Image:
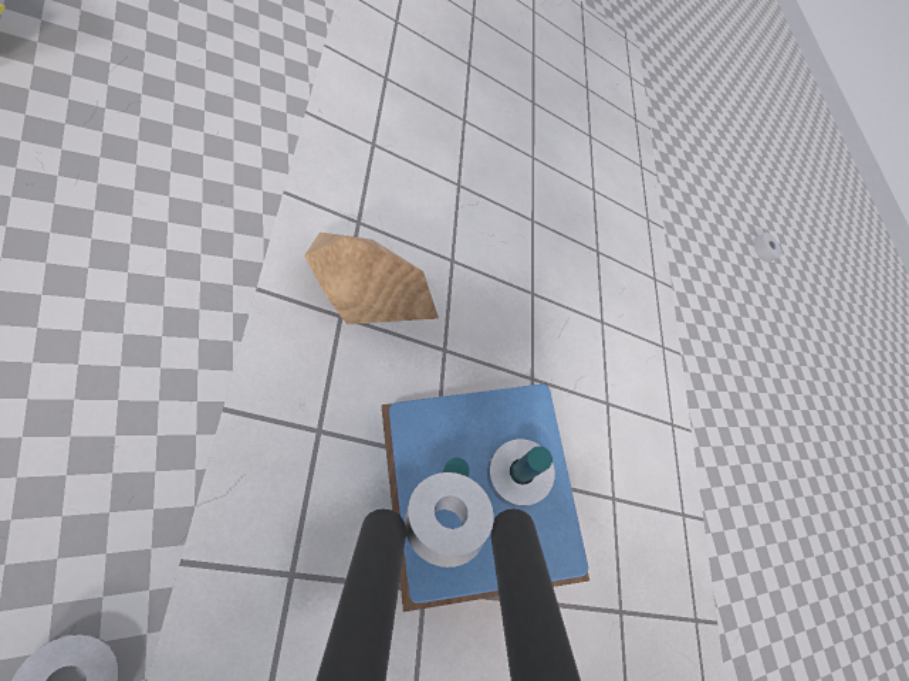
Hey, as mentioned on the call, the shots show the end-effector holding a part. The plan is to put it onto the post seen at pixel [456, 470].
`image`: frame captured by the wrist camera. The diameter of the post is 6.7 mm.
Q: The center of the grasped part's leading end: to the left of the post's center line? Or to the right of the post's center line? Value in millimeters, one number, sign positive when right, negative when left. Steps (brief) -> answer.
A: Leading end at [445, 525], post at [456, 470]
Gap along the axis ≈ 4.8 mm
Pushed straight on, it lands at [444, 526]
Its miss has a component of 12.3 px left
Scale that way ≈ 3.92 px/mm
Offset = 12.3 / 3.92 = 3.1 mm
Answer: -3.1

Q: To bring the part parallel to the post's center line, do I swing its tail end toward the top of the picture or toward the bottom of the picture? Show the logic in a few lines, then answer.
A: Leading end at [445, 525]
10 mm back along its center line: [453, 508]
If it were straight, that would be at [448, 523]
The difference has a component of 15.6 px toward the top of the picture
At about 4.62 px/mm, that's 15.6 / 4.62 = 3.4 mm
Its tail end leans asin(3.4 / 10) = 20° that way, so its leading end points toward the bottom of the picture
Answer: down

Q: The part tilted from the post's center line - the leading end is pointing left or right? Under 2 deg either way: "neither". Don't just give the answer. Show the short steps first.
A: Leading end at [445, 525]
10 mm back along its center line: [453, 508]
If it were straight, that would be at [448, 523]
The difference has a component of 5.2 px right
At about 4.41 px/mm, that's 5.2 / 4.41 = 1.2 mm
Its tail end leans asin(1.2 / 10) = 7° that way, so its leading end points left
Answer: left

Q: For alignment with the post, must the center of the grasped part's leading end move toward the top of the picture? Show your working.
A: Leading end at [445, 525], post at [456, 470]
Gap along the axis ≈ 4.8 mm
Pushed straight on, it lands at [444, 526]
Its miss has a component of 55.7 px toward the bottom of the picture
Scale that way ≈ 4.06 px/mm
Offset = 55.7 / 4.06 = 13.7 mm
Answer: yes
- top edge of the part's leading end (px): [443, 486]
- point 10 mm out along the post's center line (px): [459, 464]
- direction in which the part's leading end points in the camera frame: [-0.17, 0.64, 0.75]
